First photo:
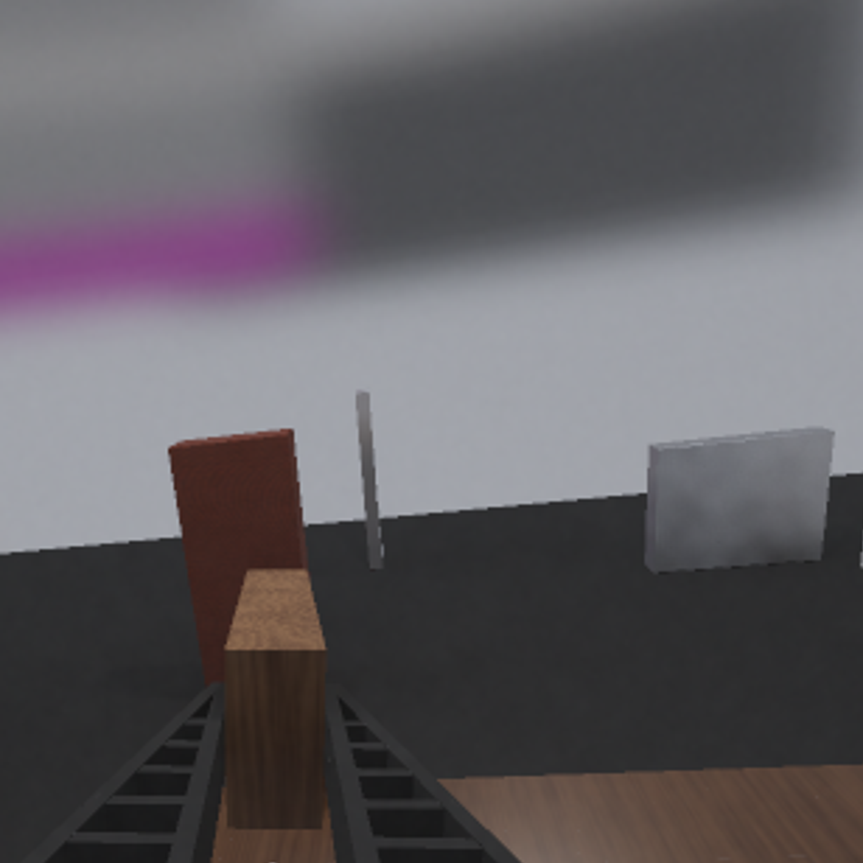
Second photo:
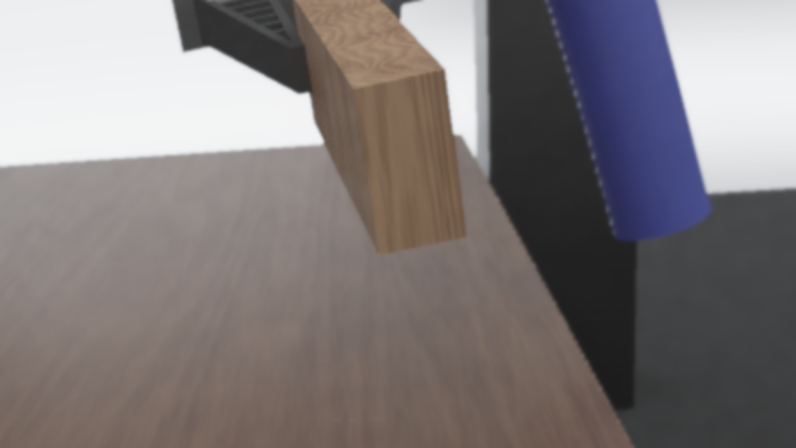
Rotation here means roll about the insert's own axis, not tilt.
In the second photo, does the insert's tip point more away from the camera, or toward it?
toward
